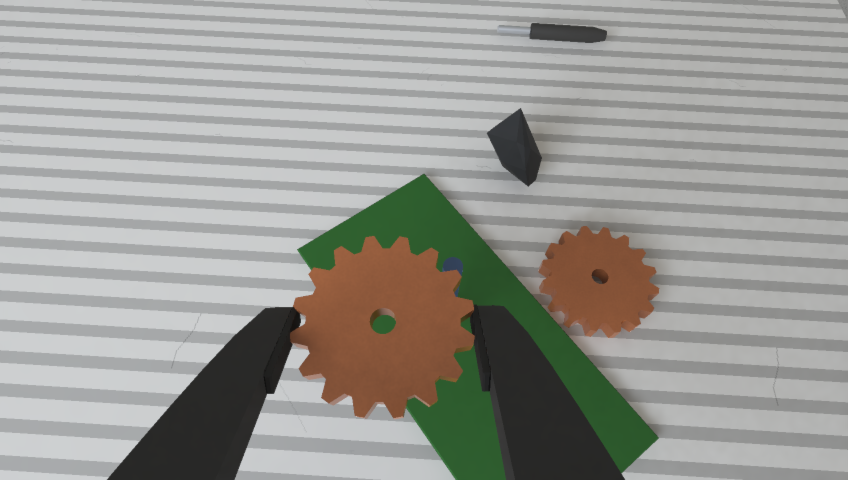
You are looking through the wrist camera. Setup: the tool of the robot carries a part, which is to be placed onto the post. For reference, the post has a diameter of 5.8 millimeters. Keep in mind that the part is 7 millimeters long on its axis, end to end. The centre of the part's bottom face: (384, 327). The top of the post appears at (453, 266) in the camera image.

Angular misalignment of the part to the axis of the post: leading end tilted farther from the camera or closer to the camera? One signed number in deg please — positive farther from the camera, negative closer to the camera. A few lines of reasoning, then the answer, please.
If it were straight, the part would be seen about 18° from end-on
It's seen about 13° from end-on
Its rear end leans 18 - 13 = 5° closer to the camera, so its leading end points farther from the camera
Final answer: 5
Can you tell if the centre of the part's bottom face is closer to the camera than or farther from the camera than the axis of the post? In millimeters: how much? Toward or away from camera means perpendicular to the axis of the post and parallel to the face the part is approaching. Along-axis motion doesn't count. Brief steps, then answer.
Leading end at (384, 327), post at (453, 266)
Gap along the axis ≈ 2.6 mm
Pushed straight on, it lands at (385, 330)
Its miss has a component of 64.8 px closer to the camera
Scale that way ≈ 3.37 px/mm
Offset = 64.8 / 3.37 = 19.2 mm
Final answer: 19.2 mm closer
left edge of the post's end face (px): (442, 266)
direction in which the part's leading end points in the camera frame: [-0.01, 0.37, 0.93]
